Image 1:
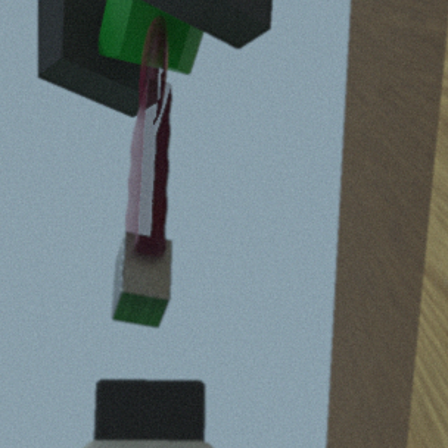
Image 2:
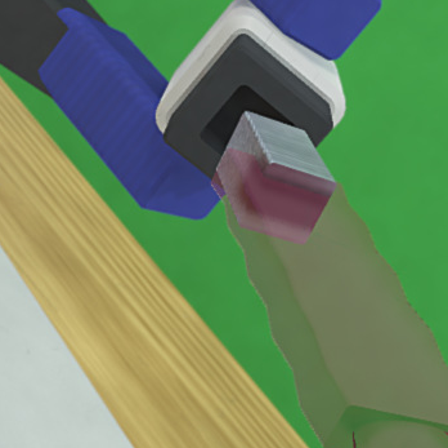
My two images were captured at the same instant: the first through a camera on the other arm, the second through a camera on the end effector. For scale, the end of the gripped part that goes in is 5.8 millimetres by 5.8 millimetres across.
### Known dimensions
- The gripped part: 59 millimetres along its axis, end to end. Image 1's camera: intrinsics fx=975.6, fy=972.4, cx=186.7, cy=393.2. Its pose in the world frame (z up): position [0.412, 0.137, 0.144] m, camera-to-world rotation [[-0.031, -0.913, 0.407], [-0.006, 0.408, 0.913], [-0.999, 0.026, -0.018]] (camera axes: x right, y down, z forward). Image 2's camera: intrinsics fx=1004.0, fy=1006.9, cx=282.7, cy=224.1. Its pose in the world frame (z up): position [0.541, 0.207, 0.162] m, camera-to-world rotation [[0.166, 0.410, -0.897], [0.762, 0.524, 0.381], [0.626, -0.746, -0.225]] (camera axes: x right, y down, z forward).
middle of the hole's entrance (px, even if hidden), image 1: (153, 391)
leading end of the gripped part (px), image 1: (140, 310)
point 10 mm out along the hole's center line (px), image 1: (154, 305)
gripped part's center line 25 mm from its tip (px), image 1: (149, 155)
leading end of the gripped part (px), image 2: (260, 149)
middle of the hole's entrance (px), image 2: (247, 132)
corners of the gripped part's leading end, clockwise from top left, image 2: (243, 108), (306, 130), (275, 188), (214, 169)
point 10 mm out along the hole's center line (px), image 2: (244, 163)
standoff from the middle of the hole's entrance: 9.5 mm
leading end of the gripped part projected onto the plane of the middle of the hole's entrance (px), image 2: (262, 120)
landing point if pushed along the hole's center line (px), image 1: (138, 392)
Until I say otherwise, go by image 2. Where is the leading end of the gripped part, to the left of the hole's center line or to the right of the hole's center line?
right
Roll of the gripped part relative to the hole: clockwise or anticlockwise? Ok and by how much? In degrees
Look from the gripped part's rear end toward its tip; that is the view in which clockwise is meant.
15 degrees anticlockwise
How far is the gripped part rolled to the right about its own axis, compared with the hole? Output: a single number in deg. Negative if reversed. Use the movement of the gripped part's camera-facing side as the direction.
-15
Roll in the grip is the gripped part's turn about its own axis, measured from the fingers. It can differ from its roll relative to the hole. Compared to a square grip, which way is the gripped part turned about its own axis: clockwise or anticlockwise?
clockwise
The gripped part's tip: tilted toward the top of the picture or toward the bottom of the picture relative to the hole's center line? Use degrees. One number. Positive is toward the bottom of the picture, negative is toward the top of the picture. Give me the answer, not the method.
-12
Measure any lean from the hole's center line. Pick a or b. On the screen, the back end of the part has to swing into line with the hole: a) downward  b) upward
b
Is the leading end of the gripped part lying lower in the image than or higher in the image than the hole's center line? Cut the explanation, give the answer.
higher
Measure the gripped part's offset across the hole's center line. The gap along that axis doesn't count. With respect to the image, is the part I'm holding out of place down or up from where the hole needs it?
up
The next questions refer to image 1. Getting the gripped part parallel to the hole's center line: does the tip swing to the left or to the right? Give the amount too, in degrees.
1 degree right
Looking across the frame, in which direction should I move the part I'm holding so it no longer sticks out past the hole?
To the right.
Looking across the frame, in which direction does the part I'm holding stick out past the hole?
To the left.
